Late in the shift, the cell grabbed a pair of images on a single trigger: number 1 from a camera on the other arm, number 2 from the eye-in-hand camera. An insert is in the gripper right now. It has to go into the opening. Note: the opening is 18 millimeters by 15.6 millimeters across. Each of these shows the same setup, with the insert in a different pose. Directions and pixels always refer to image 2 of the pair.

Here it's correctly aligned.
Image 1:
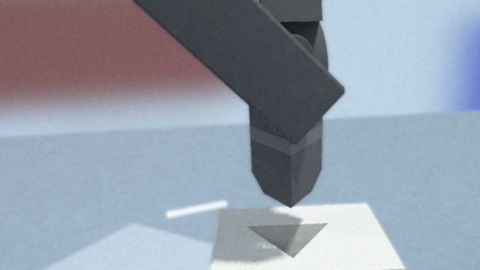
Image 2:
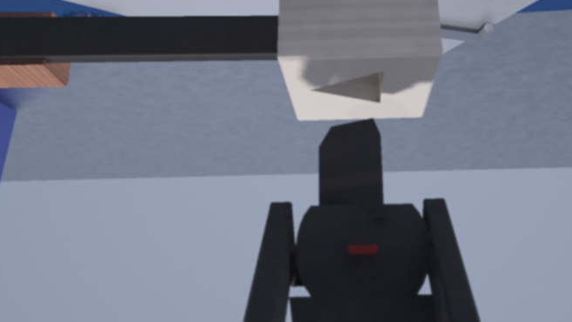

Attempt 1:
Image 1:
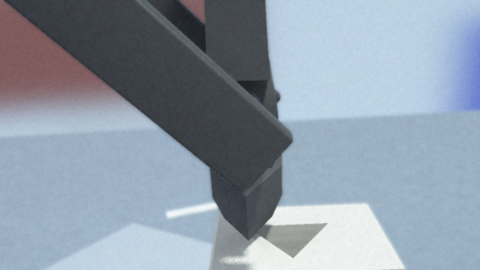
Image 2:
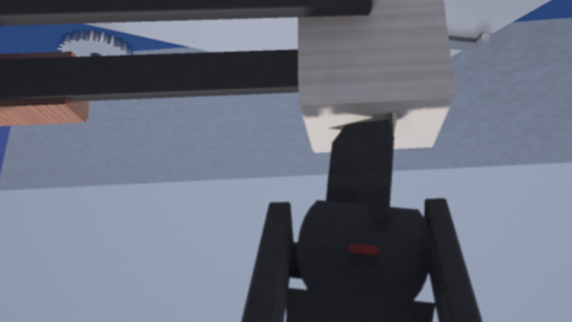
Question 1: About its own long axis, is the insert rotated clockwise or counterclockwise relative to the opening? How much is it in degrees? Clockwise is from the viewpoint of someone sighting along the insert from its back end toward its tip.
0°

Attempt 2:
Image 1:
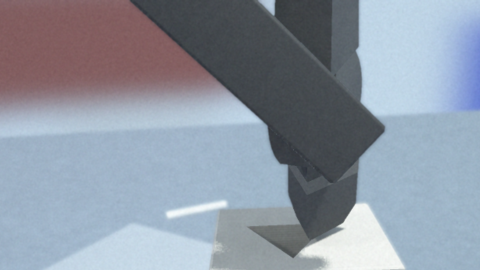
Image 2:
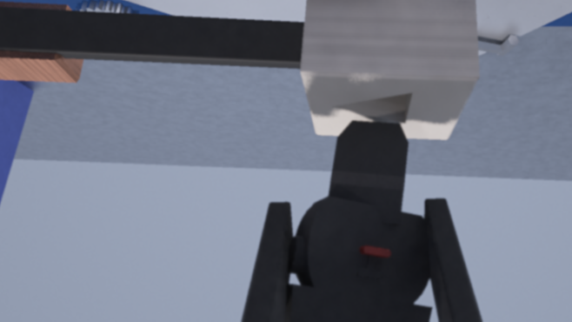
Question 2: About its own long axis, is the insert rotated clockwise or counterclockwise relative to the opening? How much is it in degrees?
clockwise, 20°

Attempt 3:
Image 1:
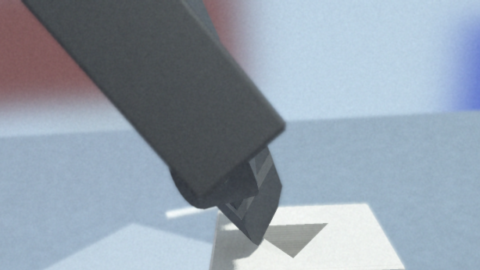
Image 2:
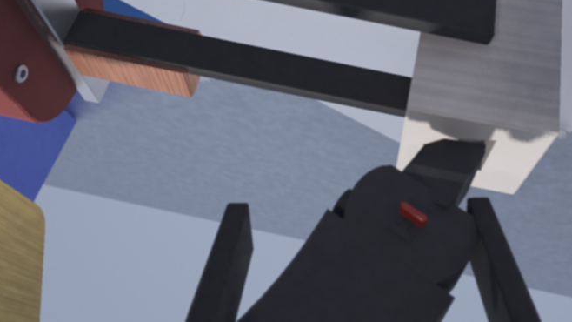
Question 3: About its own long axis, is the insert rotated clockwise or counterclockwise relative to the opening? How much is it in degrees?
0°
